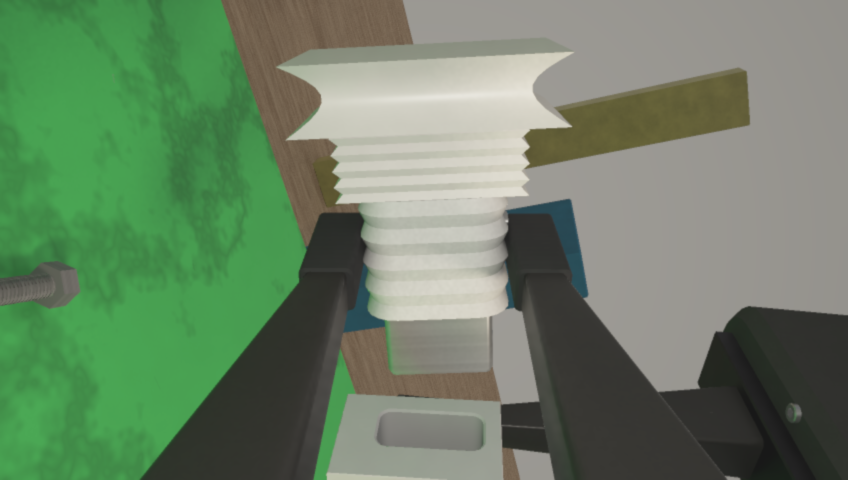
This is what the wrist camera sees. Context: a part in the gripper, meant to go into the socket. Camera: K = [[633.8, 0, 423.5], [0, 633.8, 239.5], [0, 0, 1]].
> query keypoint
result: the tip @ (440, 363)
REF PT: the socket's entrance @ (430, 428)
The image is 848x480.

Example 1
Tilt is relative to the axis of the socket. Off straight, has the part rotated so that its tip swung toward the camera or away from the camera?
Toward the camera
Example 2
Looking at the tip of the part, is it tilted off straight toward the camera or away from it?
Toward
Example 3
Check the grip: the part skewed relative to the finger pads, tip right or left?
right
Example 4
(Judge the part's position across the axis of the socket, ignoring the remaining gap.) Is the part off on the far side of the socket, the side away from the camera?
No
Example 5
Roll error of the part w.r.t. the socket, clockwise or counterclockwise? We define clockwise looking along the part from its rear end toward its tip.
counterclockwise
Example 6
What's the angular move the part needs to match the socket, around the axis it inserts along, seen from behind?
3 degrees clockwise
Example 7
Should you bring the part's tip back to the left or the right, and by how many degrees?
The left, 3°
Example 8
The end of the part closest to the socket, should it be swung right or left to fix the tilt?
It should be swung left.
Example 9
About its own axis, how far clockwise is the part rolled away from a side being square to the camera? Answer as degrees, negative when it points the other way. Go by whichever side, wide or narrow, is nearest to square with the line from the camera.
+1
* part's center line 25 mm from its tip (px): (435, 260)
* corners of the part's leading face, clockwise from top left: (393, 355), (488, 352), (491, 371), (391, 375)
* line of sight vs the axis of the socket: 45°
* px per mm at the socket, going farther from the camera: 3.0
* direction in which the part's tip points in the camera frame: [0.05, 0.93, 0.37]
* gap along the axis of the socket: 23.9 mm
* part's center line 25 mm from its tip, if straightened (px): (441, 267)
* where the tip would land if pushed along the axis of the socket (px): (440, 440)
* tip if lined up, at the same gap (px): (430, 352)
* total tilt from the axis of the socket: 7°
